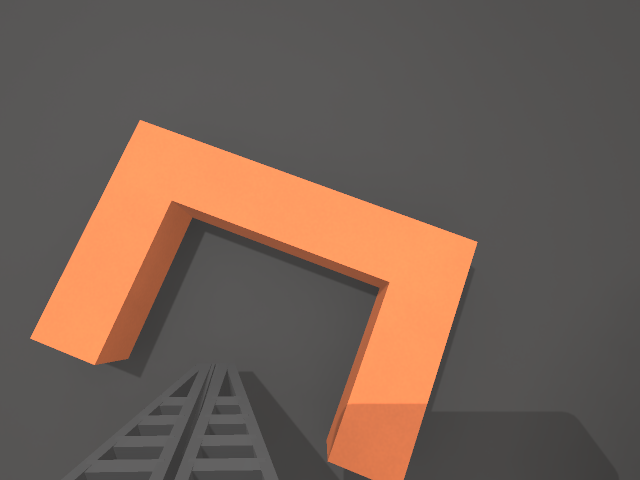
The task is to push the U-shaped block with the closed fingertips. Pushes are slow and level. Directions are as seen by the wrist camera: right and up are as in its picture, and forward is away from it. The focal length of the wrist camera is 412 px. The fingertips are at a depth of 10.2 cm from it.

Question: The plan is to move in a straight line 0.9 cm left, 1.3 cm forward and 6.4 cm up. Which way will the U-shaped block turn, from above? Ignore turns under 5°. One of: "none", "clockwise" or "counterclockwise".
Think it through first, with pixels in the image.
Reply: The push goes from (218, 379) to (195, 134).
In the image, it goes mostly up.
The center of mass is at (273, 266).
The push's line passes left of the center of mass.
Pushing up, left of the center of mass, turns it clockwise.
Answer: clockwise

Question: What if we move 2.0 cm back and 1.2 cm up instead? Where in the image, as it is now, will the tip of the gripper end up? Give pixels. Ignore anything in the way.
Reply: (193, 351)
